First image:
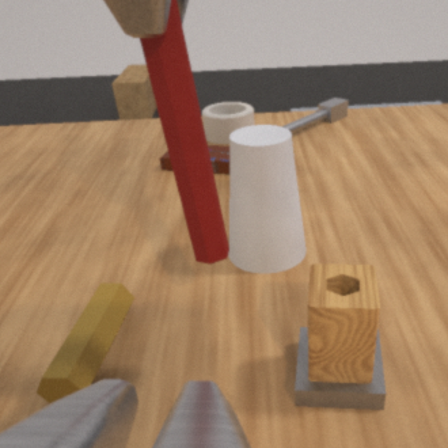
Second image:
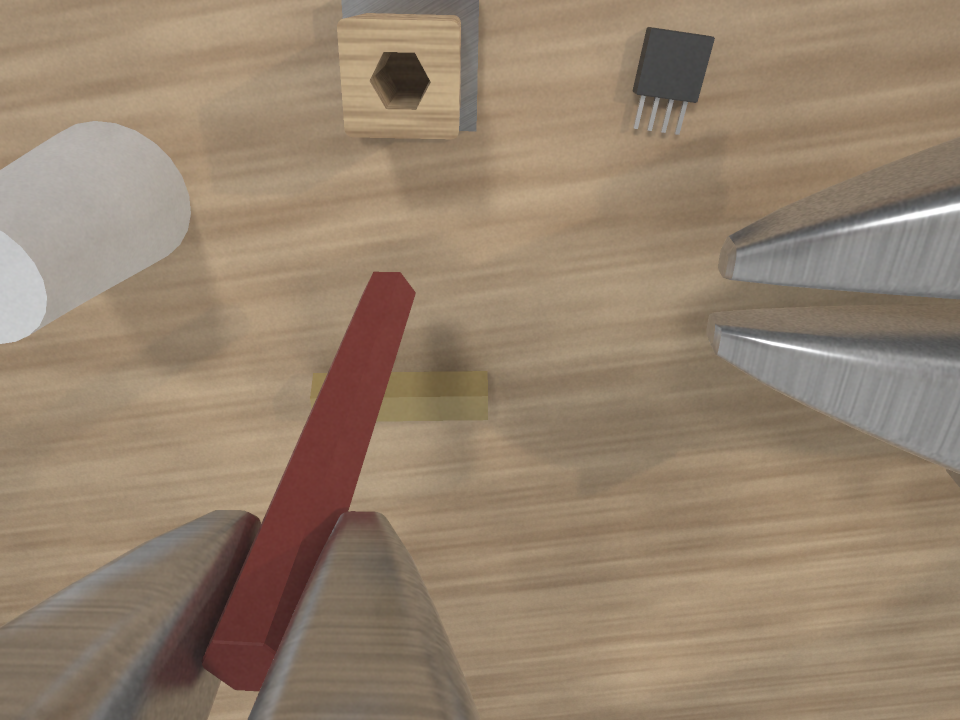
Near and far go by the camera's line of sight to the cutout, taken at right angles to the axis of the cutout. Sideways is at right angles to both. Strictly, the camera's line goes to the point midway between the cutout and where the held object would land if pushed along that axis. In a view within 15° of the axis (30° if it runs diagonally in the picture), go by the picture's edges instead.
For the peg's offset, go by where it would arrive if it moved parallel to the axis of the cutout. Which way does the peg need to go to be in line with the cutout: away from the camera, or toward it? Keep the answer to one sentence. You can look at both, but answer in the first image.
It needs to go toward the camera.
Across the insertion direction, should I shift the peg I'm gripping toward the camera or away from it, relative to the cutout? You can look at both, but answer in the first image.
I should shift it toward the camera.
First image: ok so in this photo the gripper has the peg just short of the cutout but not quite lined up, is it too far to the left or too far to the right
too far to the left
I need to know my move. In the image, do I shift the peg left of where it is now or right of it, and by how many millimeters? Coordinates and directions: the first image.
Right of it, 38.8 mm
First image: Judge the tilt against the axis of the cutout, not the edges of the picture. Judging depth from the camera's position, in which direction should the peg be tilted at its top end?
Toward the camera's position
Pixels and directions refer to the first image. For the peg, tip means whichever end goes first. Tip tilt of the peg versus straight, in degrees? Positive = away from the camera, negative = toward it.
-6°
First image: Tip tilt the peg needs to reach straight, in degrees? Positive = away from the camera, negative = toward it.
+6°
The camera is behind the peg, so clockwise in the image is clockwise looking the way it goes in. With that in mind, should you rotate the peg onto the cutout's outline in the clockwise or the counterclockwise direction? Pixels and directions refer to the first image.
Rotate it in the clockwise direction.
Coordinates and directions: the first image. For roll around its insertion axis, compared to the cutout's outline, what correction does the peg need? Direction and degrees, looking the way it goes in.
Clockwise 3°
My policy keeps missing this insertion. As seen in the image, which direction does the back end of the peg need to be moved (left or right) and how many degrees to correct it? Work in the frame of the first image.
Right, 6 degrees
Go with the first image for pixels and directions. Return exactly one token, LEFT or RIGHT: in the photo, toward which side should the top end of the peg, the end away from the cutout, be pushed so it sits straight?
RIGHT
